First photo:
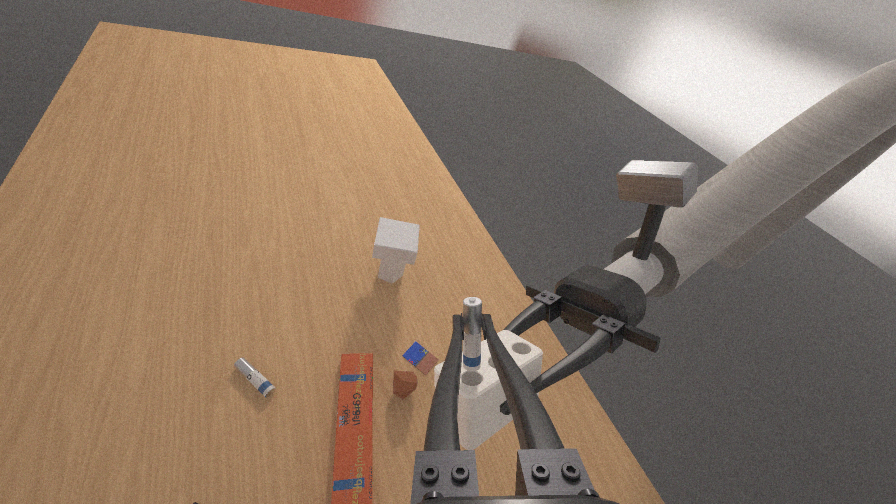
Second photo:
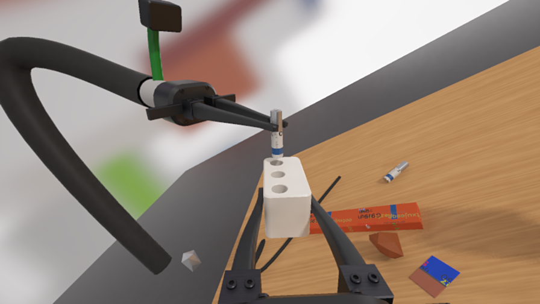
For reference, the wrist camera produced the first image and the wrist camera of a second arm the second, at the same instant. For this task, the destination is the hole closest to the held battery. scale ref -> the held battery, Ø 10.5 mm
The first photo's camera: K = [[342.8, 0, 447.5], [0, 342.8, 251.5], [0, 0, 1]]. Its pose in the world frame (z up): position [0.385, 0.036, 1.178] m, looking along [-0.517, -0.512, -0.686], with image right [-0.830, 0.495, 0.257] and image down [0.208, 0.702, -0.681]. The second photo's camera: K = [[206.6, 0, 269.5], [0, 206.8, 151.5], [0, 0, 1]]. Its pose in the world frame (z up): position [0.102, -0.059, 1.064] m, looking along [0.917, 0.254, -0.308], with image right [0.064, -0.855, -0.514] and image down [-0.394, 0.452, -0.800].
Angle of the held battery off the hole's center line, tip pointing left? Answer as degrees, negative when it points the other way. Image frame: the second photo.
-1
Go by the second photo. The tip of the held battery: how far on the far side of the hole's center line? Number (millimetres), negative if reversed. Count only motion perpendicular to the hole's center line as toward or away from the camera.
-1
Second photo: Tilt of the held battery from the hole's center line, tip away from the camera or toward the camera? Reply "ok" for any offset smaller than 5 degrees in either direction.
ok
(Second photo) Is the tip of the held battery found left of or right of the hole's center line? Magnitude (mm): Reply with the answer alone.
Right, 1 mm
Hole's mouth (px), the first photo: (471, 377)
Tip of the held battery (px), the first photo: (471, 366)
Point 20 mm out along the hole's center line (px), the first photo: (472, 349)
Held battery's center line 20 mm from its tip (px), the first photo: (472, 337)
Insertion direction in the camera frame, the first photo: [0.02, 0.94, 0.35]
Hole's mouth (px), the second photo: (276, 162)
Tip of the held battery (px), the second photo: (277, 156)
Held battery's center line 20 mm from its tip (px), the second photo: (276, 136)
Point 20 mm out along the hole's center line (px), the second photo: (275, 143)
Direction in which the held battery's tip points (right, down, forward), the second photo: [0.05, 0.92, 0.38]
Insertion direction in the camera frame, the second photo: [0.03, 0.92, 0.39]
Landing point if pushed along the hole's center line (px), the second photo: (277, 163)
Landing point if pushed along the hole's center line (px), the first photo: (471, 375)
